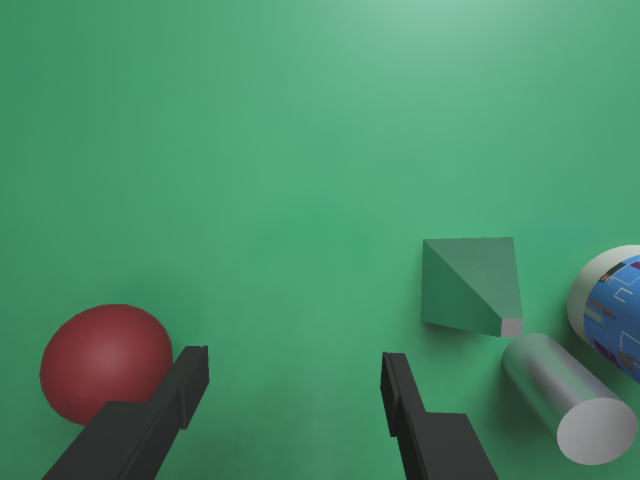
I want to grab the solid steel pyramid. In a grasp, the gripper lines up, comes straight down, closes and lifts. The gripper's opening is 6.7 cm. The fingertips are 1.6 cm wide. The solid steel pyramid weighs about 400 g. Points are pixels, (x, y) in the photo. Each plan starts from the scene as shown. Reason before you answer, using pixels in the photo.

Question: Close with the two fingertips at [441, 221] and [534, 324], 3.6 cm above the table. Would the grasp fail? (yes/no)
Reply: Way in: clear.
The fingers overlap it by 2.1 cm from their tips.
They meet a corner or a slope.
That's too steep for friction to hold.
Answer: yes

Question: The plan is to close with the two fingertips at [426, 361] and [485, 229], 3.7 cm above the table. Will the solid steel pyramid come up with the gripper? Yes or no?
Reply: Way in: clear.
The fingers overlap it by 0.9 cm from their tips.
They meet a corner or a slope.
That's too steep for friction to hold.
Answer: No
